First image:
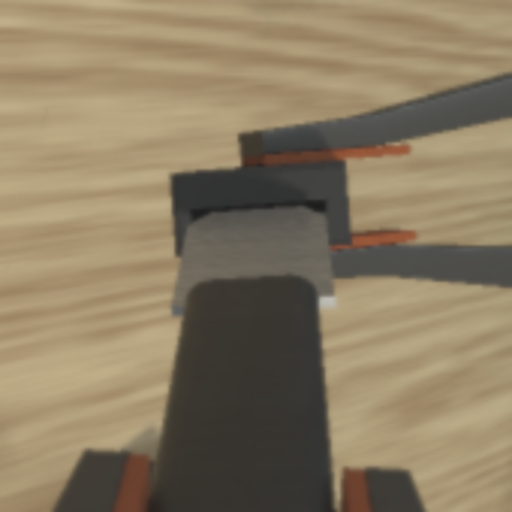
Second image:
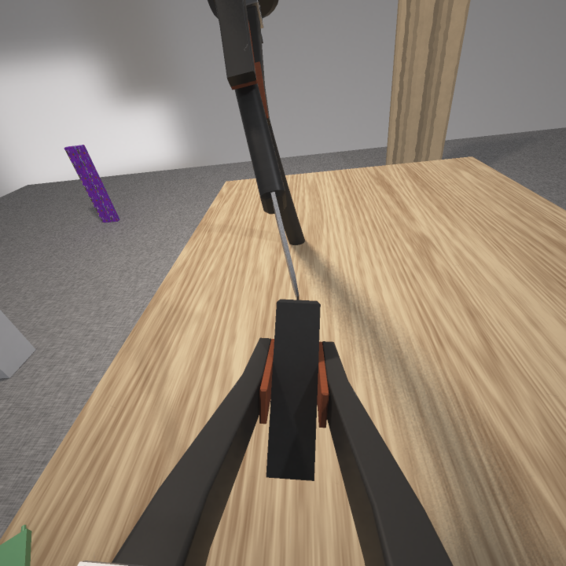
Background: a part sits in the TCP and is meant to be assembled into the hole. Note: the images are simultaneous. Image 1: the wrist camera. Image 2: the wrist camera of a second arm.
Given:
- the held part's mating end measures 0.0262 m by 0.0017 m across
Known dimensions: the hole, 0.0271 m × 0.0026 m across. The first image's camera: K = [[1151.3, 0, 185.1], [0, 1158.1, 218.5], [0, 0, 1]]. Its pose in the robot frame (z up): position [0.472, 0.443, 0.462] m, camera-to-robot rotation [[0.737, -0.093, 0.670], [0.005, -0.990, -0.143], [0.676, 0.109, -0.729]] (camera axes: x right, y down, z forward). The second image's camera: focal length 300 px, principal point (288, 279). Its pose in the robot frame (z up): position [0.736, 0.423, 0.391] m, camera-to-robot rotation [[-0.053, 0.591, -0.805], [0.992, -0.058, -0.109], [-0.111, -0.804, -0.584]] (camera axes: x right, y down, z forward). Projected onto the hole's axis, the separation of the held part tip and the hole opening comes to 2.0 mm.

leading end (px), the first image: (257, 211)
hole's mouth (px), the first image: (258, 210)
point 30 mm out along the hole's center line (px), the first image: (258, 218)
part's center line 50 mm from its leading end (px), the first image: (252, 317)
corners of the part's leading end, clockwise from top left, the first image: (212, 212), (302, 206), (302, 210), (212, 216)
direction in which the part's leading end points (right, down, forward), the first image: [0.07, -0.33, 0.94]
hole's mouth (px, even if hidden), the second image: (298, 303)
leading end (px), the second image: (298, 299)
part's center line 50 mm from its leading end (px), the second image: (273, 197)
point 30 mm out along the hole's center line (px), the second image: (301, 238)
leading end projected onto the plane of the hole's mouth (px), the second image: (297, 303)
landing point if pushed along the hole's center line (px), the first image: (257, 211)
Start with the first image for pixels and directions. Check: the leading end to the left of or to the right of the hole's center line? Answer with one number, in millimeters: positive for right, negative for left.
-0.2
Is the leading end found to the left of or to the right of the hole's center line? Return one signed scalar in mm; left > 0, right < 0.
0.2
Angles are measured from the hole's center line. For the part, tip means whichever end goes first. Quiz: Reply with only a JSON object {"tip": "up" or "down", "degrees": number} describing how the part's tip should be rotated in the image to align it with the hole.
{"tip": "down", "degrees": 17}
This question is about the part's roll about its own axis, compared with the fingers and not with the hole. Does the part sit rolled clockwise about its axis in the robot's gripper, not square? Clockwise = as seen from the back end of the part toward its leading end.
no
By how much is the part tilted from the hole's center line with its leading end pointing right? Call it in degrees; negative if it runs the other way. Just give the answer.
1
